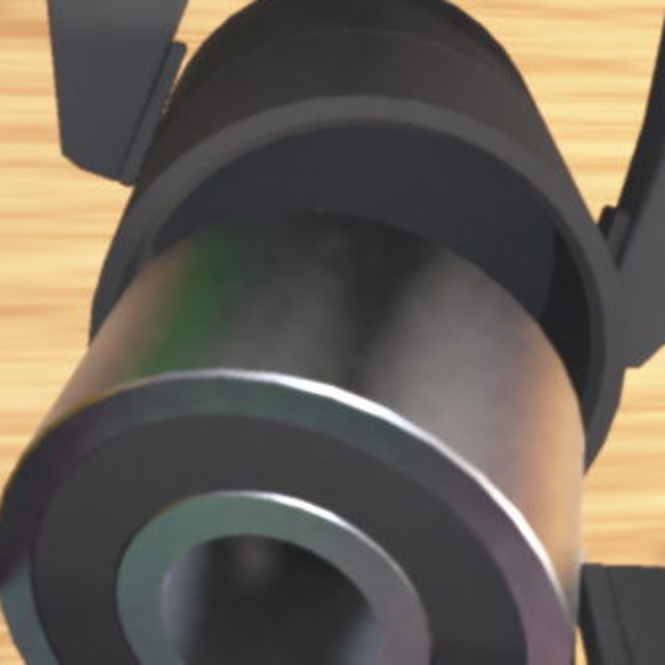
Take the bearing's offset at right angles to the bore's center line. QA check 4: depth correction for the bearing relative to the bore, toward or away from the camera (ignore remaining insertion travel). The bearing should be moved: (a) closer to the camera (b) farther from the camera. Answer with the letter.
a

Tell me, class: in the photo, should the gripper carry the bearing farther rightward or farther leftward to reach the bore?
It should carry it farther rightward.

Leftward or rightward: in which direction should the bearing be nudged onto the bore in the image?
Rightward

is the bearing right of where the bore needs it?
no

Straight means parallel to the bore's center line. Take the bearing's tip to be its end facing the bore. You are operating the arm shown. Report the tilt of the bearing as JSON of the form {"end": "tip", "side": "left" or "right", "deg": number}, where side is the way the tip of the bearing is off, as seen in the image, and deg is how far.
{"end": "tip", "side": "right", "deg": 12}

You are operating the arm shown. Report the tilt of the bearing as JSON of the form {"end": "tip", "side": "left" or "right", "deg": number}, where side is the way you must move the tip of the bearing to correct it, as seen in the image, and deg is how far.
{"end": "tip", "side": "left", "deg": 12}

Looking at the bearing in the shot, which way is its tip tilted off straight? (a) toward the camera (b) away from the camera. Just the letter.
a

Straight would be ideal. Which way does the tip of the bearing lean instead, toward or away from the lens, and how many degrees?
Toward the lens, 8°

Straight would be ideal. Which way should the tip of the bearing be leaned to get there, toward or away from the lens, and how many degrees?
Away from the lens, 8°
